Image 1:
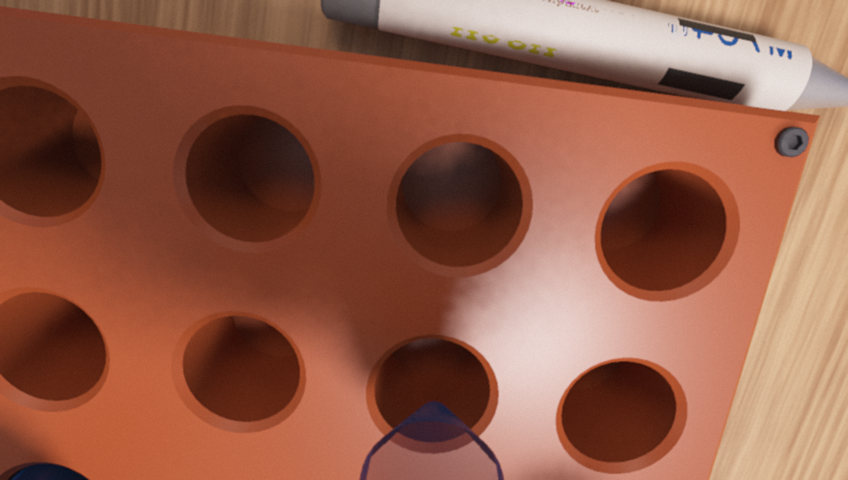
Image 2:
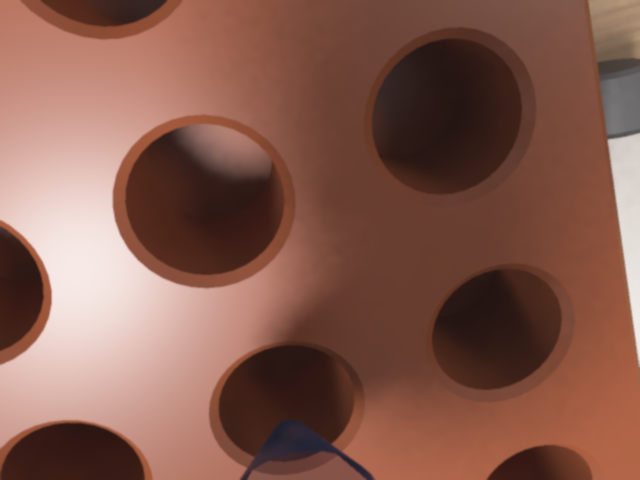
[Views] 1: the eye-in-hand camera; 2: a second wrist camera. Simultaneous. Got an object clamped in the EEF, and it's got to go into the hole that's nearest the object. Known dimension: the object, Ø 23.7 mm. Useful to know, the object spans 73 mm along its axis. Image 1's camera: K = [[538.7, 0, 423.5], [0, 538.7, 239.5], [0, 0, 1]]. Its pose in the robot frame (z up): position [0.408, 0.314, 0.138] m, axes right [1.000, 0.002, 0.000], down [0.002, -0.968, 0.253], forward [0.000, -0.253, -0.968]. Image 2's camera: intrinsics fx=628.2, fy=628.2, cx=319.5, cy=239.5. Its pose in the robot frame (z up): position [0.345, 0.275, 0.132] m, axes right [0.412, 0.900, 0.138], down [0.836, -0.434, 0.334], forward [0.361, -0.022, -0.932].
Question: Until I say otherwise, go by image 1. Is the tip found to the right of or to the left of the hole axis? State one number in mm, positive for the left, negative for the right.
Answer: 0

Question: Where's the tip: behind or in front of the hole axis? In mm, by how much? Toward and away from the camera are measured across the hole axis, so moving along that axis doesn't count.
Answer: Behind, 1 mm

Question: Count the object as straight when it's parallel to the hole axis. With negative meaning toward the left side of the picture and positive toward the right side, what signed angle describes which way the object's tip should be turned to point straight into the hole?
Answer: -2.0°

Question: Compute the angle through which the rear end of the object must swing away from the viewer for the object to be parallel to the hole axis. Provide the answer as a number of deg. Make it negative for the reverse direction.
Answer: 1.3

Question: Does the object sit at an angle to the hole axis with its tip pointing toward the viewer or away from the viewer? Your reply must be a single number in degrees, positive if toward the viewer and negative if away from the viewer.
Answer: -1.3
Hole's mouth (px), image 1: [432, 396]
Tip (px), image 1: [434, 414]
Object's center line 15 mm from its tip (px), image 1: [432, 461]
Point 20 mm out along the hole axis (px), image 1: [434, 456]
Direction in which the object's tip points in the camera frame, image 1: [0.04, -0.23, 0.97]
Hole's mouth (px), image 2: [288, 410]
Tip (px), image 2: [289, 434]
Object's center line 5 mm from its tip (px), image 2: [292, 452]
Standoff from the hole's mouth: 6 mm
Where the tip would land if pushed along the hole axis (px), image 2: [286, 413]
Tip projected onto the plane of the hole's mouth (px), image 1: [433, 398]
